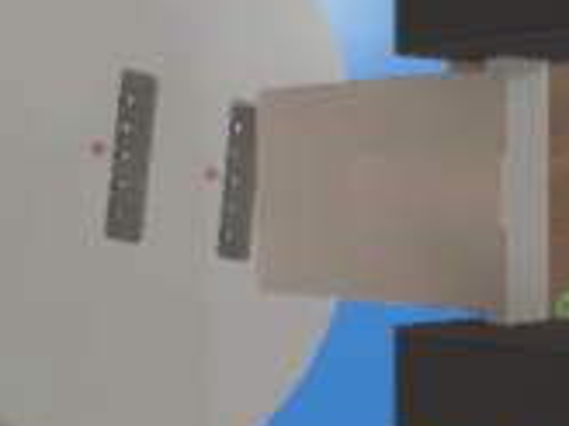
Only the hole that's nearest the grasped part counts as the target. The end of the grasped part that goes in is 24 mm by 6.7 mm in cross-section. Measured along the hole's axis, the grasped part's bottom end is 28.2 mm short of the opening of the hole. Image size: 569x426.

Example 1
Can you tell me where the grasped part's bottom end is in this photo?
(274, 190)
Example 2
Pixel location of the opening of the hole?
(131, 156)
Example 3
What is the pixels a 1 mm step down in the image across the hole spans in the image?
7.0
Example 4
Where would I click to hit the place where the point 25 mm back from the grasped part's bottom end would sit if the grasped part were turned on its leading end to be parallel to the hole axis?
(485, 189)
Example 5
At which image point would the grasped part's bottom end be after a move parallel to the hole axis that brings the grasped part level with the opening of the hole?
(105, 191)
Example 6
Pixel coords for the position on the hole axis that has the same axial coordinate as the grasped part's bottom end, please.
(302, 148)
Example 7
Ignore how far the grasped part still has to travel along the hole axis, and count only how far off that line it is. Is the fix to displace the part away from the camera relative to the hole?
Yes
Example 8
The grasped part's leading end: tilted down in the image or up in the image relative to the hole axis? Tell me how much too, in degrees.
0°
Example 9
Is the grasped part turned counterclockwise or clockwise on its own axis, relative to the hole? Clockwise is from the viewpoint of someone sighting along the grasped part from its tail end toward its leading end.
counterclockwise
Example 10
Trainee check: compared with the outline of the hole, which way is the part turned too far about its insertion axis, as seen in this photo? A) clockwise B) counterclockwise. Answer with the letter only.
B
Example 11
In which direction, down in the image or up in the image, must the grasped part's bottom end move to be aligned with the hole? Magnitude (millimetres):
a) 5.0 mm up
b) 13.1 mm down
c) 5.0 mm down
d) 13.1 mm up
a
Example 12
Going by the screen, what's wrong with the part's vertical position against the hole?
It's low
